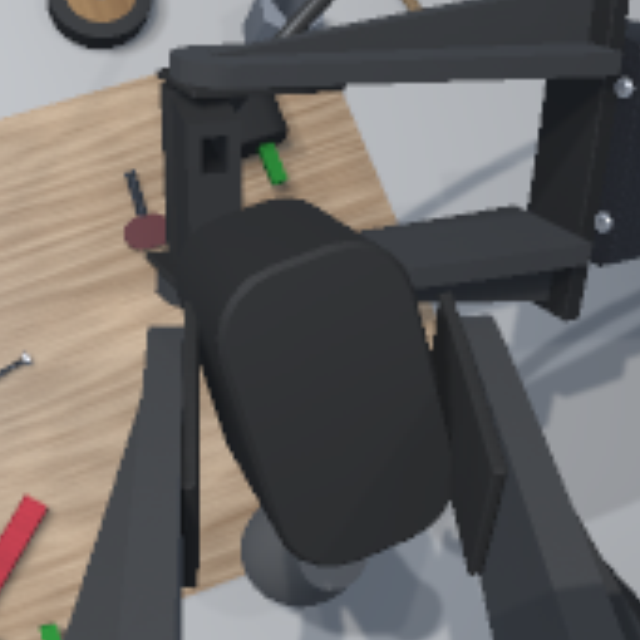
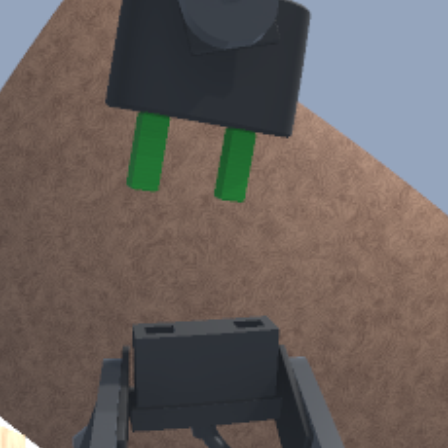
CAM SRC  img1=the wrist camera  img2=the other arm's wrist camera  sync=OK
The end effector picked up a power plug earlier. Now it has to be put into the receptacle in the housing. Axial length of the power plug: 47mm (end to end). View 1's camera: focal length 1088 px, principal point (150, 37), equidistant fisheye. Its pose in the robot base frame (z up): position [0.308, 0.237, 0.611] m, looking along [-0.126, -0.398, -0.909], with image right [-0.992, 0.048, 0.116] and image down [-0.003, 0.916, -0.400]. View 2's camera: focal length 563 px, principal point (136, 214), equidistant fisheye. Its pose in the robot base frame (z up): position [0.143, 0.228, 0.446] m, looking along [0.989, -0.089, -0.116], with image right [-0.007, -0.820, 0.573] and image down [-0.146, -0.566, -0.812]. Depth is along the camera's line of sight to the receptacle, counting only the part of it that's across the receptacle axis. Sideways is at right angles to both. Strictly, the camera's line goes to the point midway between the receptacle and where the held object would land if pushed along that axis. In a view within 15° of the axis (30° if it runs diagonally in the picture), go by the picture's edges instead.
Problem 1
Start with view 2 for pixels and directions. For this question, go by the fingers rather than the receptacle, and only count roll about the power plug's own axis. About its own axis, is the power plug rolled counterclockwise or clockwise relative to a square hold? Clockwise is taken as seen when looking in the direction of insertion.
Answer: counterclockwise

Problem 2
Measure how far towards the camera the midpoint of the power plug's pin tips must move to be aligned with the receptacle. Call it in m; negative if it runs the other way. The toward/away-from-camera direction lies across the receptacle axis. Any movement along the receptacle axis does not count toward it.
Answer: -0.0010

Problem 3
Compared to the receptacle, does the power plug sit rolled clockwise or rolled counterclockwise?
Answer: counterclockwise

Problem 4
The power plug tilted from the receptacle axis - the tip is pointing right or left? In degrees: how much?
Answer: left, 10.6 degrees

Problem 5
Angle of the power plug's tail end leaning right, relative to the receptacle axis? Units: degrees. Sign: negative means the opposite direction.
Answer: +10.6

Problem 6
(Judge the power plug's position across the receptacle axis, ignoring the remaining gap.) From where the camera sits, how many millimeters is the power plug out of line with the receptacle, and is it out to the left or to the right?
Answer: 4.3 mm, to the left
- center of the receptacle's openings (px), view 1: (215, 210)
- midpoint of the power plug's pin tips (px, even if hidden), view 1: (253, 309)
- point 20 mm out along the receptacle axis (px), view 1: (236, 254)
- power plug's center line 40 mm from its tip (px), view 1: (328, 395)
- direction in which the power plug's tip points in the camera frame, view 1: [-0.15, -0.04, 0.99]
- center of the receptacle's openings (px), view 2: (205, 327)
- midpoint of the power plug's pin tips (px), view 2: (186, 194)
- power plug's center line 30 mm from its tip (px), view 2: (208, 65)
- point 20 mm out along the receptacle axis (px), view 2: (205, 246)
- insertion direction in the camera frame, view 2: [0.02, 0.99, 0.15]
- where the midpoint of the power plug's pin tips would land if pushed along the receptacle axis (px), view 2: (187, 328)
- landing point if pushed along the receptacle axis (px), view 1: (217, 232)
